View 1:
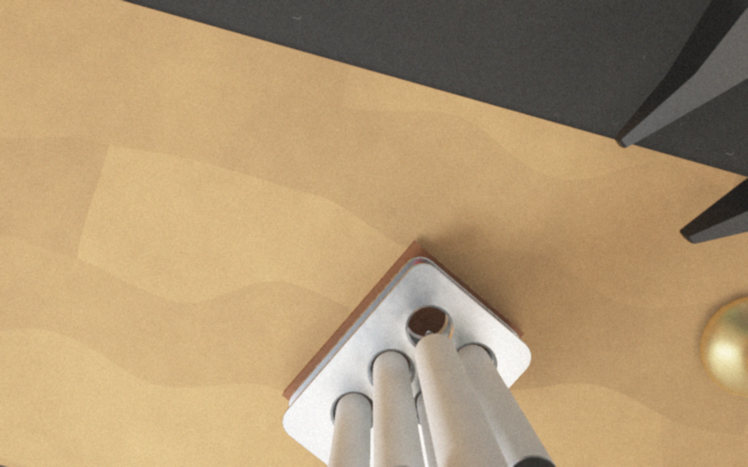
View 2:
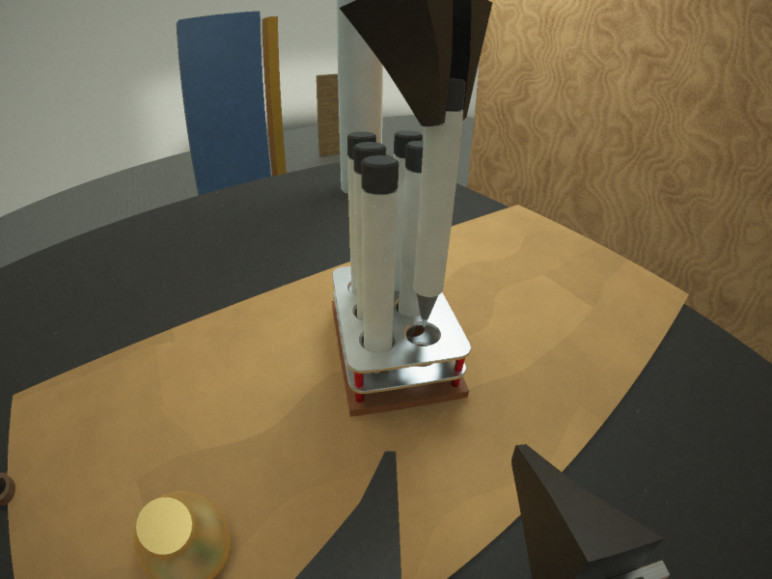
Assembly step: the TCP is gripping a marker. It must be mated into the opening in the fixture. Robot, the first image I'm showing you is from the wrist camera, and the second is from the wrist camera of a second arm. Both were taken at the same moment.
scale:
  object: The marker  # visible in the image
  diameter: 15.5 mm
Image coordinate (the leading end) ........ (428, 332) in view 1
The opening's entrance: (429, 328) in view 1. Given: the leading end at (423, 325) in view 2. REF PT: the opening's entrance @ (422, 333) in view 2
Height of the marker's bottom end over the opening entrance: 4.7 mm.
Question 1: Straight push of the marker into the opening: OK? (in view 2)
Yes. It's lined up and straight, so push it straight in.
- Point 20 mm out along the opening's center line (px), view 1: (434, 344)
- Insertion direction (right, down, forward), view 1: [0.00, -0.12, 0.99]
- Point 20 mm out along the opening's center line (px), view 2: (425, 305)
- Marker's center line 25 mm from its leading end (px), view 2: (428, 289)
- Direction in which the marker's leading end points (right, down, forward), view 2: [-0.02, 0.81, 0.58]
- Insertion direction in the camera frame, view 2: [-0.02, 0.81, 0.58]
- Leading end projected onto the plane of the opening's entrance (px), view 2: (423, 332)
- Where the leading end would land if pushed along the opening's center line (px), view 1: (427, 329)
